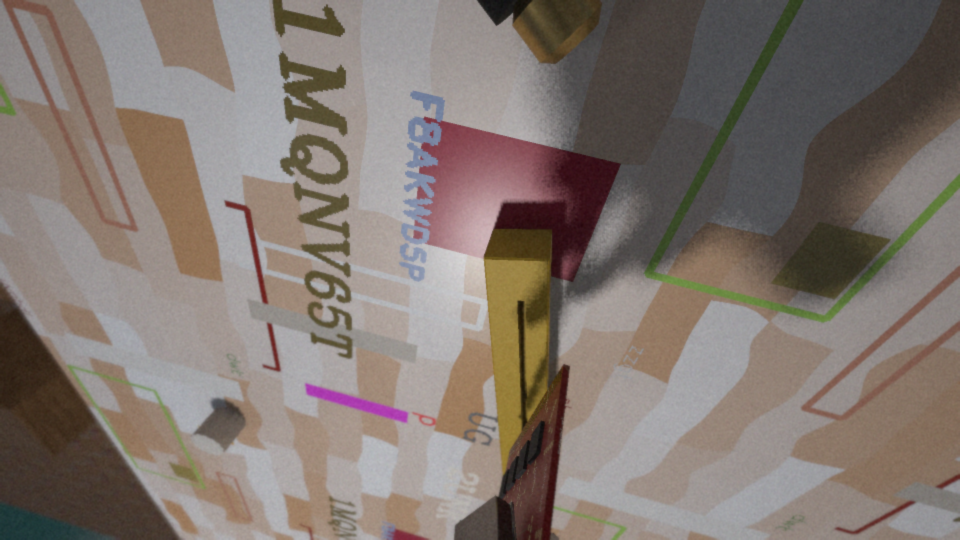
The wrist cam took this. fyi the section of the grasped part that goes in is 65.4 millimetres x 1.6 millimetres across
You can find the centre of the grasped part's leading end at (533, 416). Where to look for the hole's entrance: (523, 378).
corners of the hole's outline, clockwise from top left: (517, 302), (525, 302), (527, 436), (521, 435)
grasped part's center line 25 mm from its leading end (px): (517, 511)
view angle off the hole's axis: 49.2°
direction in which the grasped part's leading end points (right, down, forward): [0.26, -0.70, 0.67]
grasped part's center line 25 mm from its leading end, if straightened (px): (525, 505)
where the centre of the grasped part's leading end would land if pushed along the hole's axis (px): (537, 372)
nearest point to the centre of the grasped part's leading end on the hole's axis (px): (517, 422)
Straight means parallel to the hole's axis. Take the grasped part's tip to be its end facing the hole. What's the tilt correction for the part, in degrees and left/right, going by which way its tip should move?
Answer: 4.4° left
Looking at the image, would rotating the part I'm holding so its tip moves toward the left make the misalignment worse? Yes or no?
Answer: No
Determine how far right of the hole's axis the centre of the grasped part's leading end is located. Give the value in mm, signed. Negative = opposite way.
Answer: +4.4
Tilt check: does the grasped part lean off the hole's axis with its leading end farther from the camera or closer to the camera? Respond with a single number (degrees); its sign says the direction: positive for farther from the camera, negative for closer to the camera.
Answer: -12.2
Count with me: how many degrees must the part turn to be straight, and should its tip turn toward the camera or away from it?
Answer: 12.2 degrees, away from the camera.
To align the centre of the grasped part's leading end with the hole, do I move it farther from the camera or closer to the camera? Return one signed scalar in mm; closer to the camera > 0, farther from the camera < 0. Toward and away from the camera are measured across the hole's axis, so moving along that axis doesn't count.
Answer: -3.8
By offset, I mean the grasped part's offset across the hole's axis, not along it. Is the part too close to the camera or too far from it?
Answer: Too close
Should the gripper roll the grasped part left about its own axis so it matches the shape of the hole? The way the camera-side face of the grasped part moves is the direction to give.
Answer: yes
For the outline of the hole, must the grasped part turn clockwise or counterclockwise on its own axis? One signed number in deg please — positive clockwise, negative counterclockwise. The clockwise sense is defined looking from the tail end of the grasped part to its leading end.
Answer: -15.4
